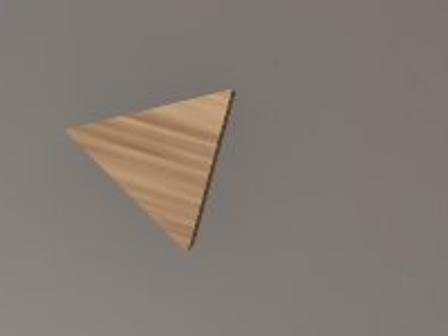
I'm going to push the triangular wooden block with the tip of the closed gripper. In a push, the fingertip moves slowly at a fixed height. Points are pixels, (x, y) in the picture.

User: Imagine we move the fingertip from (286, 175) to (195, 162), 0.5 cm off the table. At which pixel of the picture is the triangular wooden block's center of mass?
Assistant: (166, 157)

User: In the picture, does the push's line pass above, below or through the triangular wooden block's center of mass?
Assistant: Through it

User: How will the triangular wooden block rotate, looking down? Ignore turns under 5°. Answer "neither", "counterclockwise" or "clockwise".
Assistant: neither
